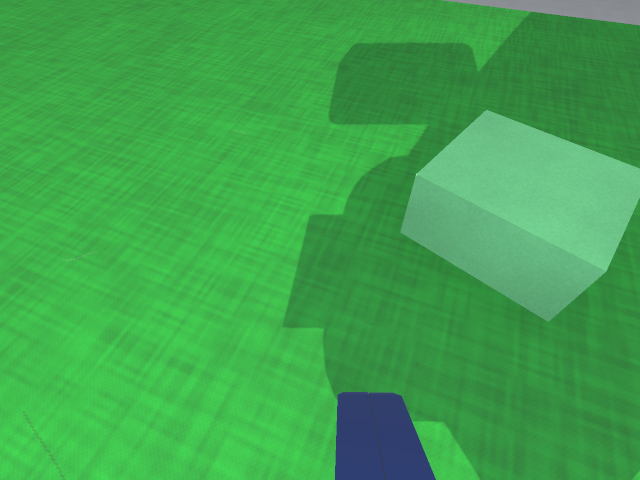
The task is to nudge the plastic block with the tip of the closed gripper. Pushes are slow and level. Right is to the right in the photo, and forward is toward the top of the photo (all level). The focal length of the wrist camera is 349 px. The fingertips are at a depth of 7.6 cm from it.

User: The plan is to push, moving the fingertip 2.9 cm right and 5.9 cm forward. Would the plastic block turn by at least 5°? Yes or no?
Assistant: Yes
